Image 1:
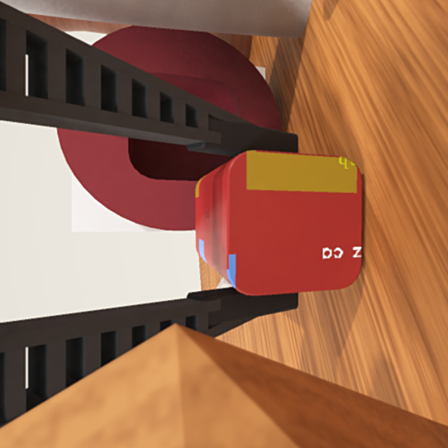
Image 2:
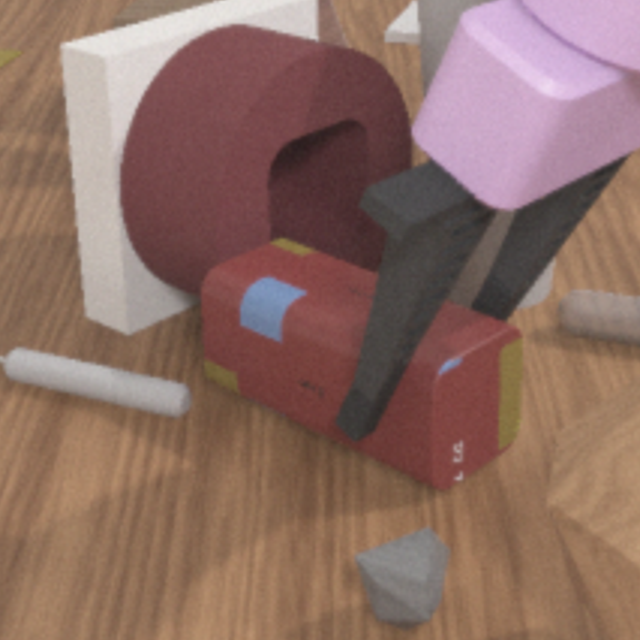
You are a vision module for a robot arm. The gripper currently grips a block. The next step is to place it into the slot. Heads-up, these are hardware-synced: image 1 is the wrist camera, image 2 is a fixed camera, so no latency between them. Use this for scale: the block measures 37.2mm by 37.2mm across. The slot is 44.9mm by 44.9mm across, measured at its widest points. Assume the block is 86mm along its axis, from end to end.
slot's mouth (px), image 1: (187, 128)
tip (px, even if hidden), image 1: (240, 218)
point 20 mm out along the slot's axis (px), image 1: (190, 119)
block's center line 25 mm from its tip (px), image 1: (252, 219)
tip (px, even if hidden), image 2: (249, 309)
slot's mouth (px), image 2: (321, 198)
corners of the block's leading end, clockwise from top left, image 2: (200, 273), (291, 234), (294, 343), (205, 387)
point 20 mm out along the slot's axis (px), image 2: (369, 214)
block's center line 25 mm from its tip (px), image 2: (310, 336)
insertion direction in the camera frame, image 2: [-0.75, -0.23, 0.62]
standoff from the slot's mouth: 6.3 mm
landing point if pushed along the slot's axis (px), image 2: (234, 303)
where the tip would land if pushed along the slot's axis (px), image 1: (238, 218)

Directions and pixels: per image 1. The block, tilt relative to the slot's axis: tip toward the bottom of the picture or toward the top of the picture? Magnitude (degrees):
up, 1°

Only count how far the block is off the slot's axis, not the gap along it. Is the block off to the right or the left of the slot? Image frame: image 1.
It's off to the right.

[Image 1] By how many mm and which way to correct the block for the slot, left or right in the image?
21.1 mm left

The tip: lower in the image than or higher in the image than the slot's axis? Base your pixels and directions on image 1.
lower

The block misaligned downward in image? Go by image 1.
Yes

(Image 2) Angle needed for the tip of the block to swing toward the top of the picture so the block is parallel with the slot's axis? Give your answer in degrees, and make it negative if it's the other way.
-1

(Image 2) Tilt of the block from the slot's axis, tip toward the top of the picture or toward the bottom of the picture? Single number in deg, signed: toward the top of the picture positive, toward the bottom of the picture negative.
+1
